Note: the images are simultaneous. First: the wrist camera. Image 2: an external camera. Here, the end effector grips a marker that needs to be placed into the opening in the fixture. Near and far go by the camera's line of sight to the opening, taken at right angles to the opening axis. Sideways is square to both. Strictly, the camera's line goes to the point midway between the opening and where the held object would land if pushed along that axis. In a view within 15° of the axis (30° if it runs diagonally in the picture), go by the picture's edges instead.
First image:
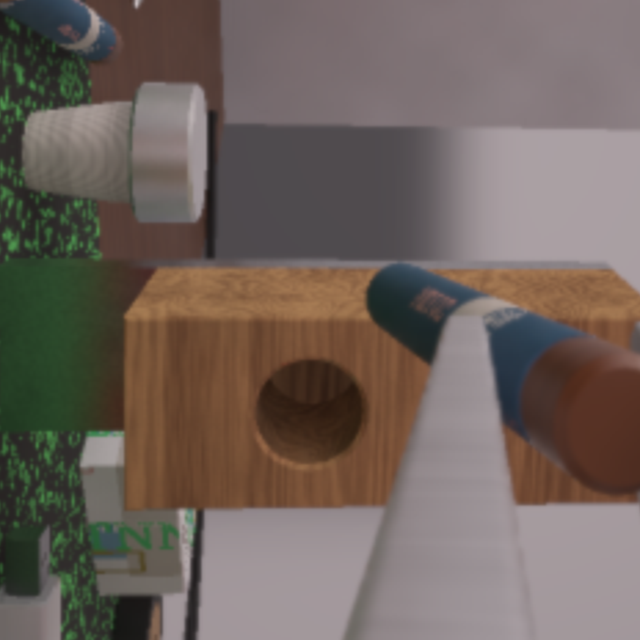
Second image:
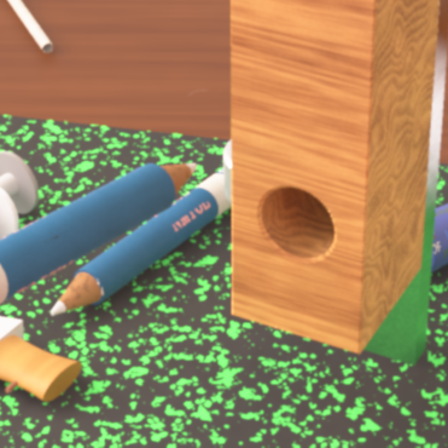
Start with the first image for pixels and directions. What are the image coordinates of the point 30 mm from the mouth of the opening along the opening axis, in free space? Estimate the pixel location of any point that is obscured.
(305, 480)
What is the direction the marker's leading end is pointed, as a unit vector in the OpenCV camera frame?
[-0.21, 0.05, 0.98]
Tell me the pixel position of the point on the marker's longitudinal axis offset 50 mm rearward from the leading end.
(450, 326)
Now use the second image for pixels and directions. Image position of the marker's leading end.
(195, 165)
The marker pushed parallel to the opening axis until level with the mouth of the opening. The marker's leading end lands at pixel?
(206, 154)
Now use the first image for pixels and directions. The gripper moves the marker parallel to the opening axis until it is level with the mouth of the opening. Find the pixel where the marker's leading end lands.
(383, 281)
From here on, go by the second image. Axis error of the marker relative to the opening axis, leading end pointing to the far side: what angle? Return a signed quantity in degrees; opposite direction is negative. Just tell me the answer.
+1
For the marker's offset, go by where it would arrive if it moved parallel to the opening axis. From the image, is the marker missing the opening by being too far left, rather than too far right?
Yes
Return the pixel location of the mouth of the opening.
(296, 224)
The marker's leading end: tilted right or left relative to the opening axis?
Right
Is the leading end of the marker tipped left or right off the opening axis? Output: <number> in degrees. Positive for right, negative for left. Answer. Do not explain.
+10
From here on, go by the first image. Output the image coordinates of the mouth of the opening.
(309, 413)
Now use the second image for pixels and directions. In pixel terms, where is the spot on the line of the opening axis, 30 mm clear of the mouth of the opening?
(236, 293)
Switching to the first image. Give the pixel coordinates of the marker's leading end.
(384, 289)
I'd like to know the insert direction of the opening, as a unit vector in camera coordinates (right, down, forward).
[-0.09, -0.08, 0.99]
